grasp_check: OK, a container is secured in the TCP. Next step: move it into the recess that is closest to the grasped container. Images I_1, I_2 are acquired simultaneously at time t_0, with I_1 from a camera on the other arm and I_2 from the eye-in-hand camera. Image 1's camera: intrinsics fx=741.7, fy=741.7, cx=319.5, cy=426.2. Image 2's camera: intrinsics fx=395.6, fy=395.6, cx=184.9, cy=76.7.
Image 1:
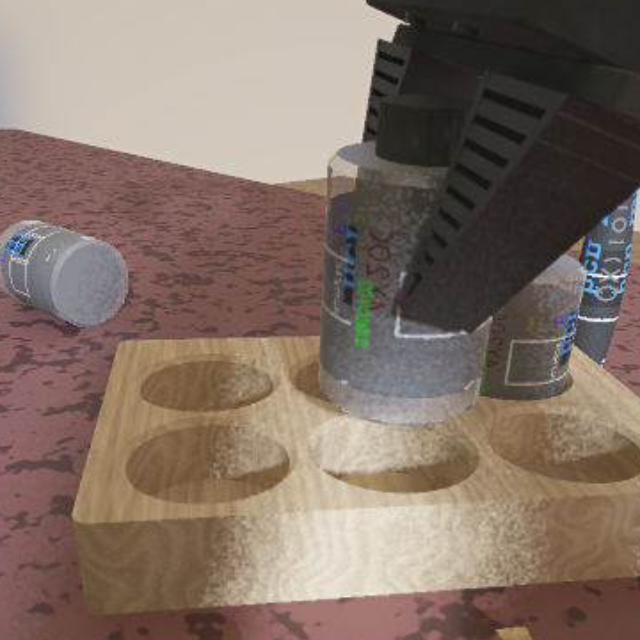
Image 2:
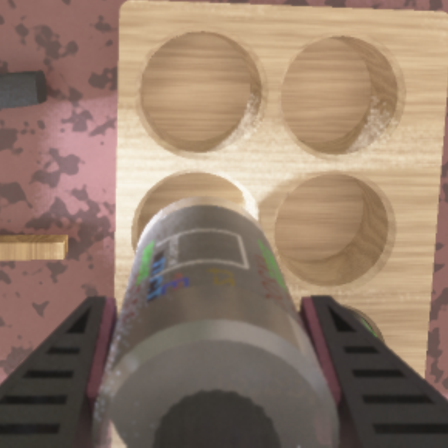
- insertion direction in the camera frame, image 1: [-0.03, 0.89, 0.45]
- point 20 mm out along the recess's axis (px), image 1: (398, 383)
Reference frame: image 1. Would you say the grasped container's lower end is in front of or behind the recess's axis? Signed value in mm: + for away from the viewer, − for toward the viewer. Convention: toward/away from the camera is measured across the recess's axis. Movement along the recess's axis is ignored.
0.5
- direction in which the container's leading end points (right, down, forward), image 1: [-0.04, 0.86, 0.52]
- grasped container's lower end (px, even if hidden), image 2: (203, 258)
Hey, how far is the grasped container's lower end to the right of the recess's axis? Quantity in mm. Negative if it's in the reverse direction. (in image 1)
-0.1
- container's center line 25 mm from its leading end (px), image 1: (406, 304)
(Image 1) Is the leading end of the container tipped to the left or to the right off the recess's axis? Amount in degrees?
1.1° left
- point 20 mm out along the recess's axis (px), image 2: (202, 261)
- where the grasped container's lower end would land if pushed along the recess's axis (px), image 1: (392, 446)
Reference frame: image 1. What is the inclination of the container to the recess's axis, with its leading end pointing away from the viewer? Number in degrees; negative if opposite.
3.9
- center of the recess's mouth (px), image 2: (197, 232)
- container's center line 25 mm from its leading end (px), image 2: (206, 308)
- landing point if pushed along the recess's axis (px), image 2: (198, 233)
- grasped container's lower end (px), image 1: (397, 389)
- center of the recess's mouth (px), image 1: (392, 447)
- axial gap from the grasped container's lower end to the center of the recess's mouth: 18.1 mm
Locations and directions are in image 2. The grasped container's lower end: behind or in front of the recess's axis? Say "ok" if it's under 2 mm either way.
ok
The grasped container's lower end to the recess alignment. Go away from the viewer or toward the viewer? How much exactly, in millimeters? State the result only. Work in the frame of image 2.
0.1 mm toward
